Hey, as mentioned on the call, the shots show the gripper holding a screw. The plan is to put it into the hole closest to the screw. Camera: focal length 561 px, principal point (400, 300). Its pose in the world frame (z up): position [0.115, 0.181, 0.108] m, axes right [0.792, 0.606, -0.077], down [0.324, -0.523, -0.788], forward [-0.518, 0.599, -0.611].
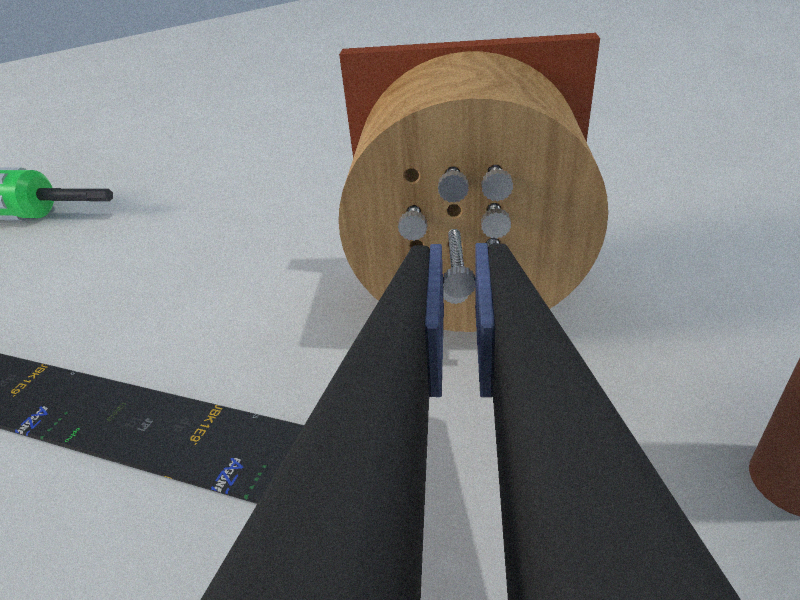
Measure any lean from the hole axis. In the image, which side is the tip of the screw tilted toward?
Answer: Left

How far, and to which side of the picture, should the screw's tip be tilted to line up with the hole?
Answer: 3° to the right

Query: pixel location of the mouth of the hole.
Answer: (454, 211)

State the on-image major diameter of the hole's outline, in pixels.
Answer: 14 px

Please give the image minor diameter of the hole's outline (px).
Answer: 12 px

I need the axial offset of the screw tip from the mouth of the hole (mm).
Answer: 9 mm

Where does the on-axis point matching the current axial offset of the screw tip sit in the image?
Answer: (454, 230)

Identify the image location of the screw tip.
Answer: (454, 233)

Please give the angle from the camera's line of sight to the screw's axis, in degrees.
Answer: 33 degrees

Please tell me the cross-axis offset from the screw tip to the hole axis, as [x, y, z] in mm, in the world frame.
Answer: [0.0, 0.0, 0.9]

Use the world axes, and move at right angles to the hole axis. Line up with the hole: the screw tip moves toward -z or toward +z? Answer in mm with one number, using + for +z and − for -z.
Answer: 1

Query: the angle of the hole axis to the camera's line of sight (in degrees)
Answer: 29 degrees

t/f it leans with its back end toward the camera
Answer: false

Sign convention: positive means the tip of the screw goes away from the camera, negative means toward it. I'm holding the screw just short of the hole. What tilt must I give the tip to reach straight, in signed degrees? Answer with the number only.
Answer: 2

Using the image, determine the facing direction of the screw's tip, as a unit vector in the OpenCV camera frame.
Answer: [0.02, -0.64, 0.77]

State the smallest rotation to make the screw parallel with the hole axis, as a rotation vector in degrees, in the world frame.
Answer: [-2, -1, -3]

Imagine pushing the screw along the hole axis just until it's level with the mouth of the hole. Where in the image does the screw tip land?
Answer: (454, 214)

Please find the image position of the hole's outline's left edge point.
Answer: (446, 211)

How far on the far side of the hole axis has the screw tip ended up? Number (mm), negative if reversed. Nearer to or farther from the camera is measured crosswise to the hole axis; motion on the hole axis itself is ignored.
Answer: 1

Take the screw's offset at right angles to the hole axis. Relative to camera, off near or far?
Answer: Far

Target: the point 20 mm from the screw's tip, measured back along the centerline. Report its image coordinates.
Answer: (459, 284)
